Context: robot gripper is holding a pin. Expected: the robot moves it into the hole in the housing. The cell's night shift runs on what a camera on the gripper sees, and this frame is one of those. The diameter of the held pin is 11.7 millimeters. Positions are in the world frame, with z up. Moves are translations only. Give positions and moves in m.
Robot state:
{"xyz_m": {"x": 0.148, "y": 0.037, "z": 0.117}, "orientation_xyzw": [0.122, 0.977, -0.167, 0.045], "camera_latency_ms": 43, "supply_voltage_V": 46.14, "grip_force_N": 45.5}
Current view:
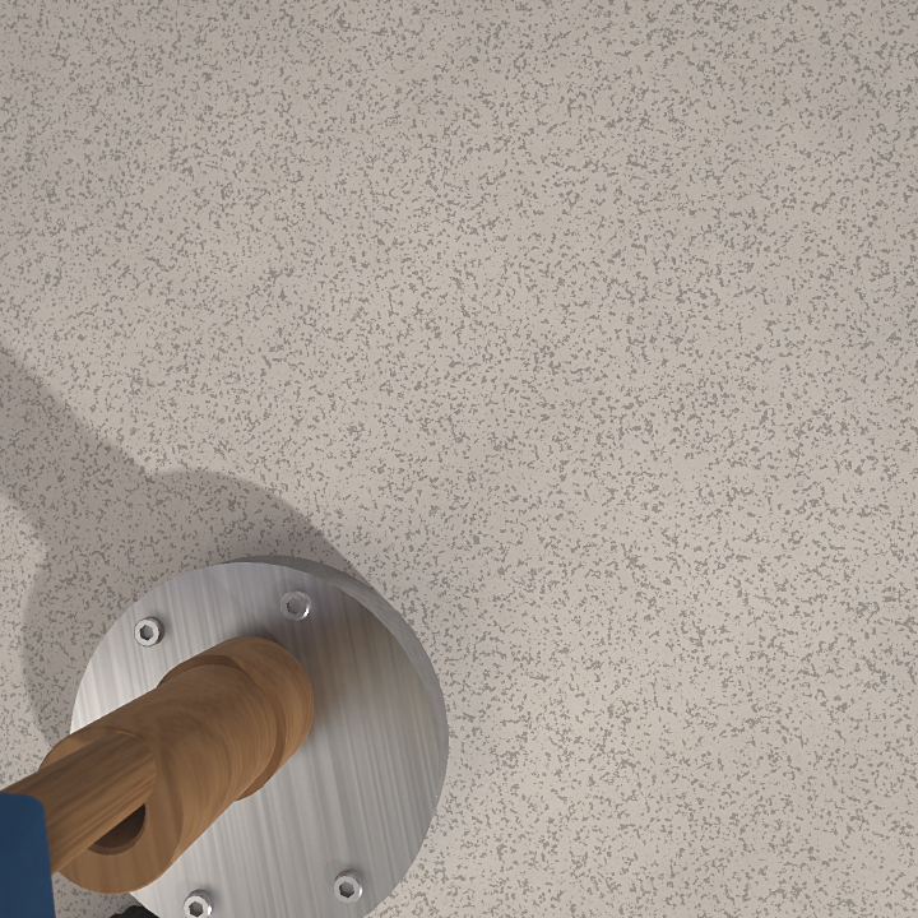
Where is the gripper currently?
{"x": 0.148, "y": 0.037, "z": 0.117}

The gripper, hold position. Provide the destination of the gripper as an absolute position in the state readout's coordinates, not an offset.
{"x": 0.148, "y": 0.037, "z": 0.117}

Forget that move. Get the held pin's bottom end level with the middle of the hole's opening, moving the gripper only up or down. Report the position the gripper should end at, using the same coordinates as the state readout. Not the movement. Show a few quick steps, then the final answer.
Now at {"x": 0.148, "y": 0.037, "z": 0.117}
Move by {"x": 0.000, "y": 0.000, "z": -0.005}
x: 0.148 + 0.000 = 0.148
y: 0.037 + 0.000 = 0.037
z: 0.117 - 0.005 = 0.112
Answer: {"x": 0.148, "y": 0.037, "z": 0.112}
